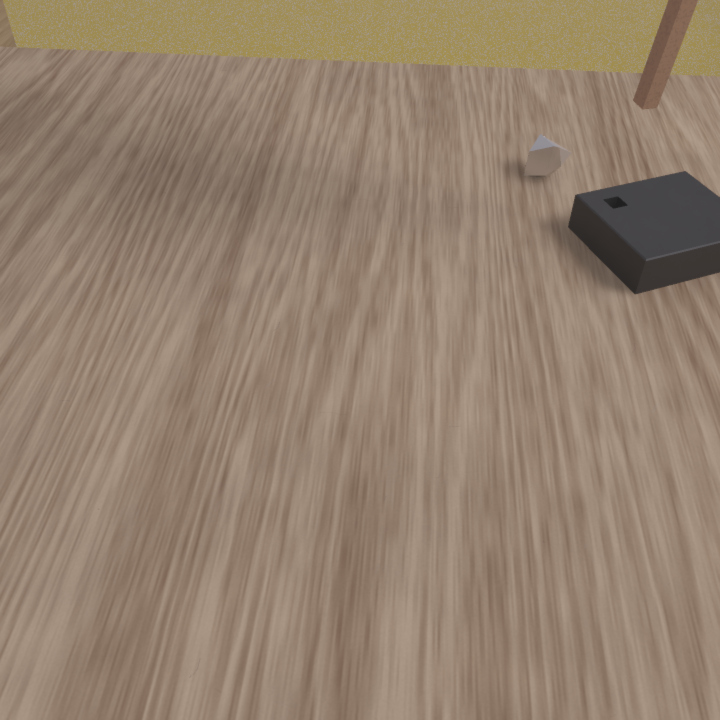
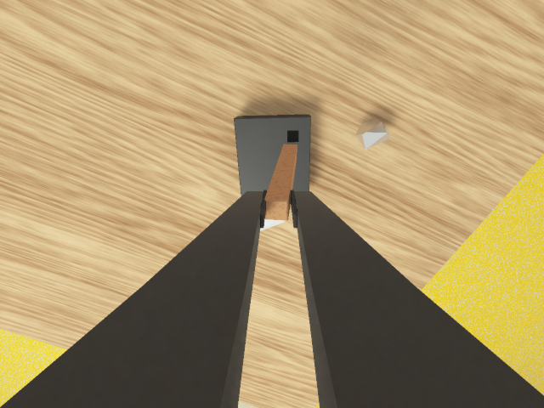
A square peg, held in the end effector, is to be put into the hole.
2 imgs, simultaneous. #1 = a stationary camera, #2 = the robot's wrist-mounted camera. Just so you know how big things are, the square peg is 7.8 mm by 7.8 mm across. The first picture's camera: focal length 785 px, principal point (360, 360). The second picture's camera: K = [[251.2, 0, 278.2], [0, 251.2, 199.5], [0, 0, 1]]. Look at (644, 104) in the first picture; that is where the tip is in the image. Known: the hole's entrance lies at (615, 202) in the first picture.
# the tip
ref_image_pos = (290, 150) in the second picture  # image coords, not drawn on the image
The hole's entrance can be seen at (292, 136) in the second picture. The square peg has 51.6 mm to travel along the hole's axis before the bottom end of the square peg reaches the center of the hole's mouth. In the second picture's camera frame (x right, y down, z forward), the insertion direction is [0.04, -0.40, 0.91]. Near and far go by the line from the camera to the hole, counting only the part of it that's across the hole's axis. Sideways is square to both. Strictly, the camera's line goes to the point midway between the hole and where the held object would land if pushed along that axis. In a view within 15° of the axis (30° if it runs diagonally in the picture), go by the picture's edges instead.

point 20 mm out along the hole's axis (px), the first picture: (625, 166)
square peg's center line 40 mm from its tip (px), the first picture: (678, 13)
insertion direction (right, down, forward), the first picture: [-0.01, 0.72, 0.69]
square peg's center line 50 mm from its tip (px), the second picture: (282, 184)
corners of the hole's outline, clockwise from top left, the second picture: (287, 130), (298, 130), (298, 142), (287, 142)
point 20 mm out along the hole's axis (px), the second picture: (293, 141)
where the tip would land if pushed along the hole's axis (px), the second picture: (290, 135)
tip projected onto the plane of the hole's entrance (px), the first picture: (617, 204)
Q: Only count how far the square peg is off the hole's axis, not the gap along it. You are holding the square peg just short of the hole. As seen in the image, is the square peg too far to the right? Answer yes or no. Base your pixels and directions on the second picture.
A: No
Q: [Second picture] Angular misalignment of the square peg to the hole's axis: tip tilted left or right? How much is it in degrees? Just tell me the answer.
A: right, 3.7 deg
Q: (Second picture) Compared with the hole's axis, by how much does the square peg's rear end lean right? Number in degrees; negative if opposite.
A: -3.7
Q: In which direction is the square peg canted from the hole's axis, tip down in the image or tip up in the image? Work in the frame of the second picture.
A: up
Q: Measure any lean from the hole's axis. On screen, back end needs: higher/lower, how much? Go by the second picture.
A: Higher, 3.0°
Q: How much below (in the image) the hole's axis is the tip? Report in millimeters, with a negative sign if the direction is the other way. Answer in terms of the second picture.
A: -0.4
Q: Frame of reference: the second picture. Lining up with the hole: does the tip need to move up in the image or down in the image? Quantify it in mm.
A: down, 0.4 mm
